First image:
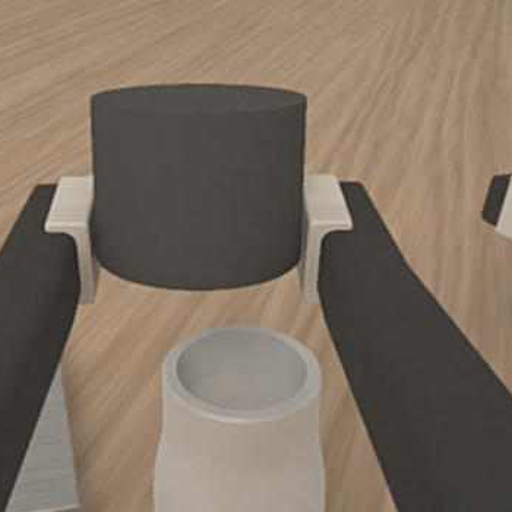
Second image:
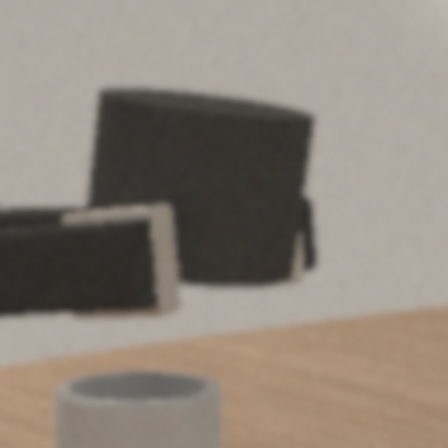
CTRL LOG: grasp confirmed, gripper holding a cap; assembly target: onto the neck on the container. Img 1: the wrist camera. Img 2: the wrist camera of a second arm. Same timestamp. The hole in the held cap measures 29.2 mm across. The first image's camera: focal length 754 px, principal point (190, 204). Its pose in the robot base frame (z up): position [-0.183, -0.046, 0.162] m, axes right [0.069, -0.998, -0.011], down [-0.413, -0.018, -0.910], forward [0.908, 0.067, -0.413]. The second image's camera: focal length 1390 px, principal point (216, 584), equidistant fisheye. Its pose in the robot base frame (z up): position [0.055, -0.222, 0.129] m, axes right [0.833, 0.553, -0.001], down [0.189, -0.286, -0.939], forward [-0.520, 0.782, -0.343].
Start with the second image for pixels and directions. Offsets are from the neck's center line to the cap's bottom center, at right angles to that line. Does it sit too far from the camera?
Yes.
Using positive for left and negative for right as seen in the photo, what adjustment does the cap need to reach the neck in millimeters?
+8 mm
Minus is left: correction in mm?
-8 mm
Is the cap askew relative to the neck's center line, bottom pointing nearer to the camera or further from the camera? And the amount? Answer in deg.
5.0 deg further
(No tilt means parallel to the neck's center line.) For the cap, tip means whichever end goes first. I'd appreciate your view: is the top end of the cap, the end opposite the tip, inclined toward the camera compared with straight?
Yes
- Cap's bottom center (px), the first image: (198, 252)
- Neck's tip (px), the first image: (241, 367)
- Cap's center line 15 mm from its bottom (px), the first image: (198, 165)
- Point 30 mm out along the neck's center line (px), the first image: (244, 208)
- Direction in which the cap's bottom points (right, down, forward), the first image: [0.00, 0.96, 0.27]
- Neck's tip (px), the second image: (137, 386)
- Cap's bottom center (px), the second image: (187, 262)
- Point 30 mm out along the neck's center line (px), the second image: (135, 199)
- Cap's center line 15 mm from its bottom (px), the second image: (198, 171)
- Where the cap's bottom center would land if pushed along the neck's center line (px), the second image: (188, 381)
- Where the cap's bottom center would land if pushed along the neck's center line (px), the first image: (199, 350)
